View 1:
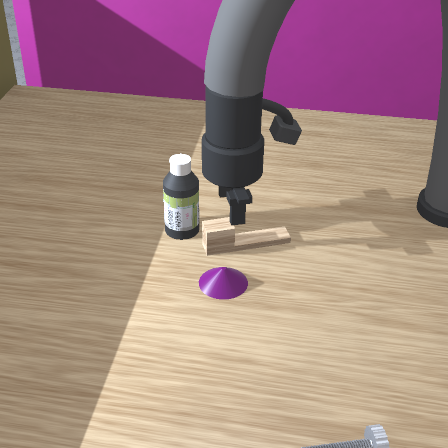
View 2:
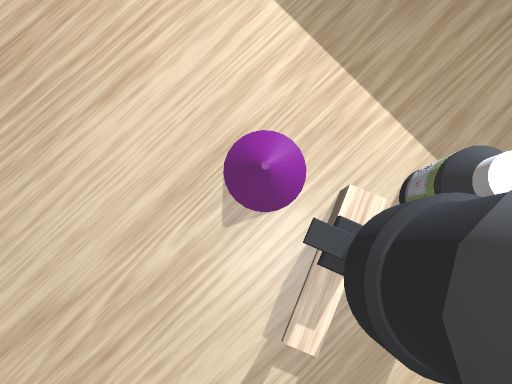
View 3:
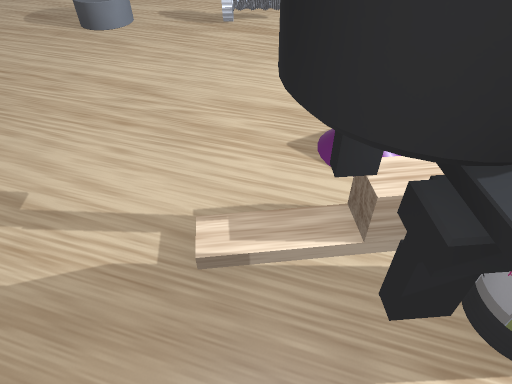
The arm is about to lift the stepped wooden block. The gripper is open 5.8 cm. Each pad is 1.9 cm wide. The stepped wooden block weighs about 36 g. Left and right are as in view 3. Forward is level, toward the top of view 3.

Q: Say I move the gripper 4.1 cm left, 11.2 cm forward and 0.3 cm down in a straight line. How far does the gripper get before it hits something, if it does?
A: All the way
